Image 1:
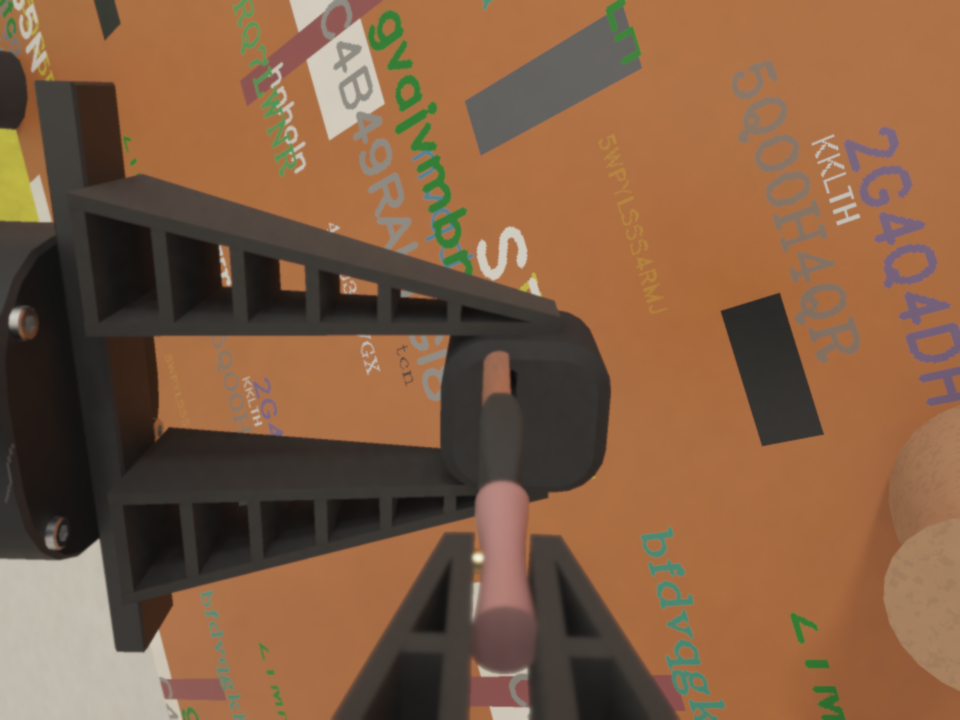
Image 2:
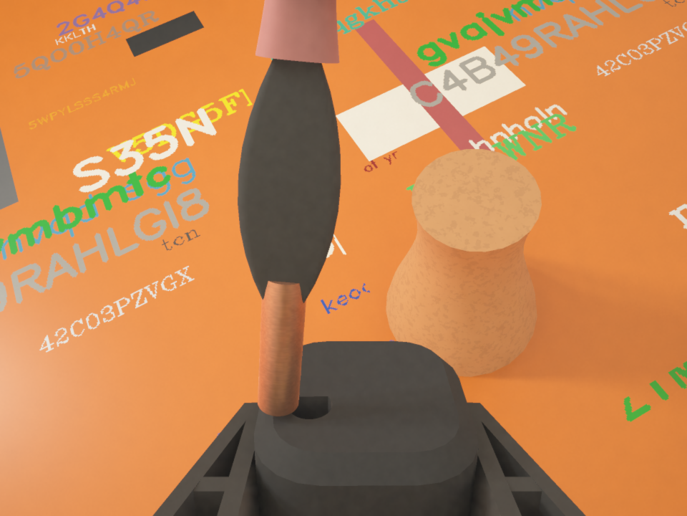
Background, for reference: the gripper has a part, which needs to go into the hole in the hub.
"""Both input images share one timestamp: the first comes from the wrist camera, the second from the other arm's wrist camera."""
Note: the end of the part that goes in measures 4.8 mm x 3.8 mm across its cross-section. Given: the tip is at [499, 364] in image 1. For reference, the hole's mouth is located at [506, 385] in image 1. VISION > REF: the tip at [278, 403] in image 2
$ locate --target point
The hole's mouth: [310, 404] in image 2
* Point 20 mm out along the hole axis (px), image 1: [508, 438]
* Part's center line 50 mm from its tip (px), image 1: [503, 580]
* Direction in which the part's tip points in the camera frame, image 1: [0.01, -0.41, 0.91]
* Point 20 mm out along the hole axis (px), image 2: [306, 252]
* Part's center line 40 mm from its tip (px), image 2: [298, 43]
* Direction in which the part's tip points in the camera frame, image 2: [-0.09, 0.92, 0.39]
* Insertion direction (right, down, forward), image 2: [0.00, 0.92, 0.39]
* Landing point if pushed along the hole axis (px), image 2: [278, 411]
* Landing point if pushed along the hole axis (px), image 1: [499, 362]
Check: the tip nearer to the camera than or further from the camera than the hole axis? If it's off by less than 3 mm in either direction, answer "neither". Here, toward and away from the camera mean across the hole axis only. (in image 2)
neither
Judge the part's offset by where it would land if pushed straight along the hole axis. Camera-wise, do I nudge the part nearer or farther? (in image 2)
farther
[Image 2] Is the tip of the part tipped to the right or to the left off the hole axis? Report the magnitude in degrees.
Left, 5 degrees
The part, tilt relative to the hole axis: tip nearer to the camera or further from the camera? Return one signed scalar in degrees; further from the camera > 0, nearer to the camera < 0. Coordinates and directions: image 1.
-5
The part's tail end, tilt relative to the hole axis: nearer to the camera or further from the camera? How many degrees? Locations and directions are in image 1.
Further, 5 degrees
